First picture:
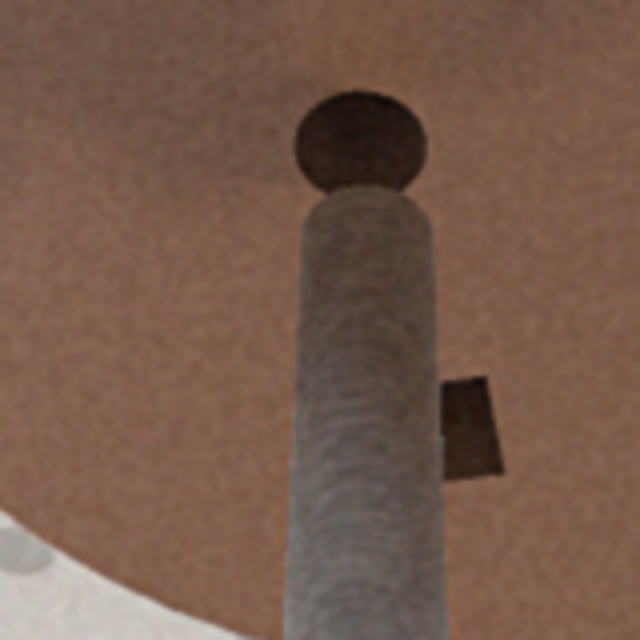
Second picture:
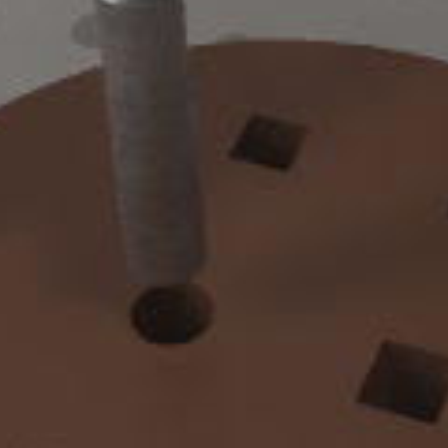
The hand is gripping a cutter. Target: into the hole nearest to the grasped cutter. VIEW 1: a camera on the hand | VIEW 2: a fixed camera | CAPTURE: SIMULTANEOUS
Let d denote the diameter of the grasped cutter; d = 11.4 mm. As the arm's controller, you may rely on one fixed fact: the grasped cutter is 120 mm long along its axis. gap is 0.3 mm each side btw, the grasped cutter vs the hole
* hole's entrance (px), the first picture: (360, 148)
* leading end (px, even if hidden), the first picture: (367, 232)
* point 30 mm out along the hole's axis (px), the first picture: (359, 371)
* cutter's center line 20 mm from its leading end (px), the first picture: (366, 389)
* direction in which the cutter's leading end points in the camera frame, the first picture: [-0.01, -0.73, 0.68]
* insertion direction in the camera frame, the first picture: [-0.01, -0.73, 0.68]
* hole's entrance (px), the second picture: (172, 313)
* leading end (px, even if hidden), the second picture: (167, 260)
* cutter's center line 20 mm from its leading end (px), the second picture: (156, 158)
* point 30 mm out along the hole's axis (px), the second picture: (155, 164)
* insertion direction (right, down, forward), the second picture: [0.04, 0.80, 0.59]
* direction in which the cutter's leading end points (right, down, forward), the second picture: [0.04, 0.80, 0.59]
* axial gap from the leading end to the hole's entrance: 11.7 mm
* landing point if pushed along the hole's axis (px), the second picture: (174, 316)
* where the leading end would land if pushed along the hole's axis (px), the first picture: (367, 152)

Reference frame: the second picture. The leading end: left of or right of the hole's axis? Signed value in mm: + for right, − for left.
0.2

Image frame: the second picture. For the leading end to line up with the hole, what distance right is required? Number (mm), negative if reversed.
-0.2

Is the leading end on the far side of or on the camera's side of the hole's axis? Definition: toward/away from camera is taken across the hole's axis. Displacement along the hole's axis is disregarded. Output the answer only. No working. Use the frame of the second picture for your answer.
camera's side

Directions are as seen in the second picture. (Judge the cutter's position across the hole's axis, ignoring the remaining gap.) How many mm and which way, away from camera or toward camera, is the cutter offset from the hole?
0.7 mm toward the camera.
